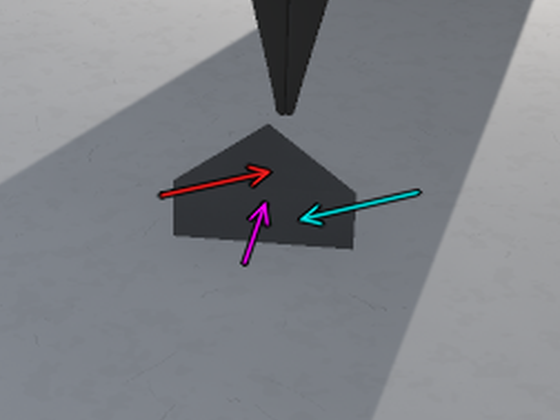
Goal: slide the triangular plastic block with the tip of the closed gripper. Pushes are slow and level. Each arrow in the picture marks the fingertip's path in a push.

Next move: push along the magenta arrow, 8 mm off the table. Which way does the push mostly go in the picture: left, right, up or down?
up

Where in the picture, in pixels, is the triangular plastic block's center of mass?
[264, 192]

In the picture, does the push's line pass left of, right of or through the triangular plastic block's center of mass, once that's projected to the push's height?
Through it

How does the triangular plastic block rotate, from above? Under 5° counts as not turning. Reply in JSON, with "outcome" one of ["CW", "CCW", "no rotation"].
{"outcome": "no rotation"}
